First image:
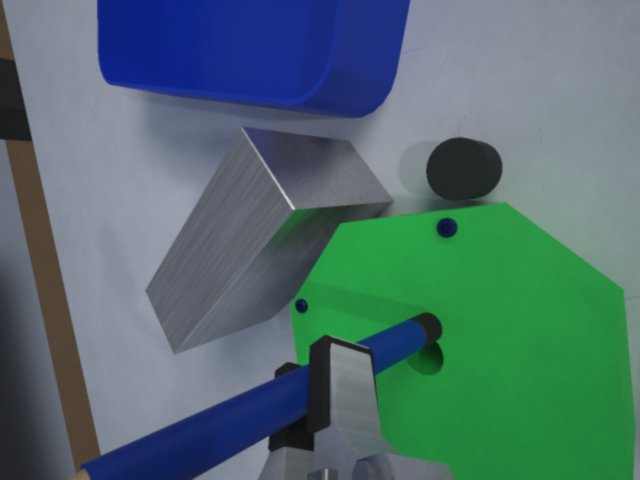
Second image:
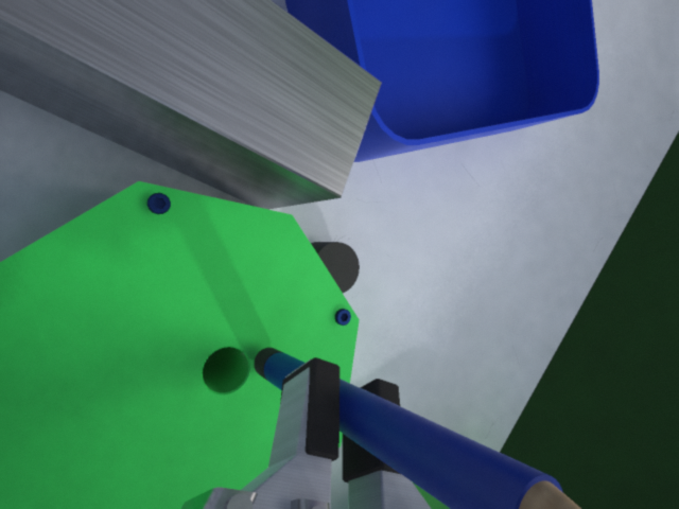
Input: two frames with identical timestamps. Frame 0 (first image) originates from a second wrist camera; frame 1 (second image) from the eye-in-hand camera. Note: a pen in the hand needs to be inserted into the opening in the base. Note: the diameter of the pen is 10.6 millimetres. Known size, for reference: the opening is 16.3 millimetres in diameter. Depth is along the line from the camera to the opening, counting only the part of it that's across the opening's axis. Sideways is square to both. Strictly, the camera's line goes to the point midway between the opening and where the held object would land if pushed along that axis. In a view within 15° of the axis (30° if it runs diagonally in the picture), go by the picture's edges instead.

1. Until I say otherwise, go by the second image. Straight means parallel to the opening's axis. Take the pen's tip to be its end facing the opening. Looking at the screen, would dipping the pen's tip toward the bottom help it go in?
No
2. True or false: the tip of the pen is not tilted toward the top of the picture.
True
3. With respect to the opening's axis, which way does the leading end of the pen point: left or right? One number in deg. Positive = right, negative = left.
2
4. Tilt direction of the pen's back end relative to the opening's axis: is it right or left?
left
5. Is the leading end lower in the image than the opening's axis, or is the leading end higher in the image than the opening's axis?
higher
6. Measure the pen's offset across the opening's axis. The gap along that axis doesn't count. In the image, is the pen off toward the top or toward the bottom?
Top
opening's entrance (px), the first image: x=421, y=354
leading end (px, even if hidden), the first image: x=430, y=326
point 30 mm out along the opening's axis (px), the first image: x=380, y=386
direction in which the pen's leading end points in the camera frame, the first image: [0.71, -0.10, 0.70]
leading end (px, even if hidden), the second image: x=267, y=361
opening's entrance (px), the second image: x=226, y=370
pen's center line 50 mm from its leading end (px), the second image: x=331, y=398
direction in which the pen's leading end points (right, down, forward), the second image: [-0.48, 0.04, 0.88]
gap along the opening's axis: 4 mm
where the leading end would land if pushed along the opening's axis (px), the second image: x=263, y=359
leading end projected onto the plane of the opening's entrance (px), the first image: x=434, y=323
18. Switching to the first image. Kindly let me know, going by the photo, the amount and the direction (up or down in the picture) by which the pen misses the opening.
Up, 6 mm
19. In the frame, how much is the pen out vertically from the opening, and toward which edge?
6 mm, toward the top edge
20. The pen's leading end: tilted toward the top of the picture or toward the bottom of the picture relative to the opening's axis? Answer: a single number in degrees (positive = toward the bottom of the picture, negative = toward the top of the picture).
4
